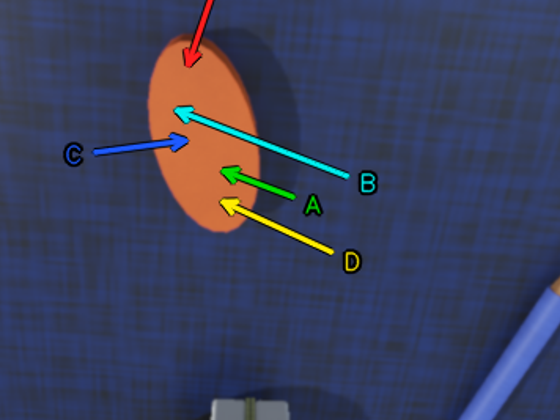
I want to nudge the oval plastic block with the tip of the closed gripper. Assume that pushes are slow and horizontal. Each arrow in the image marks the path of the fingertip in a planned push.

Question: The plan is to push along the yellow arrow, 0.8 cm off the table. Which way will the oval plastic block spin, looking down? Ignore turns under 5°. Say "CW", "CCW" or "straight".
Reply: CW
